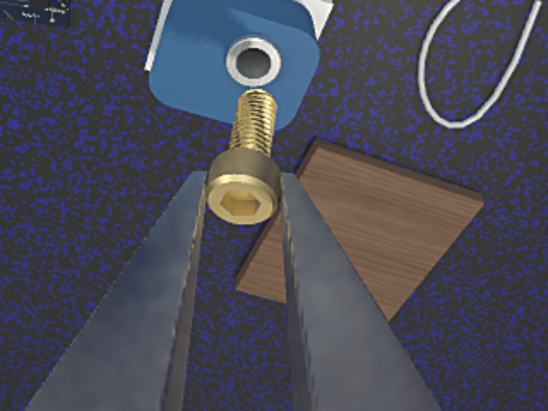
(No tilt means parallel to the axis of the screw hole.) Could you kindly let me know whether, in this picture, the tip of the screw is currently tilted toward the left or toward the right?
The tip is tilted toward the right.
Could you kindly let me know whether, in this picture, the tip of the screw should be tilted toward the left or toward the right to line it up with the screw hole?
The tip should be tilted toward the left.
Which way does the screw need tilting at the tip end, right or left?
Left
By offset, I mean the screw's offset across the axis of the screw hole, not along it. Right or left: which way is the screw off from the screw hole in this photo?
It's off to the right.
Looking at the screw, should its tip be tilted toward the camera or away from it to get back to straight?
away
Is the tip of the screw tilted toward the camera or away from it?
toward
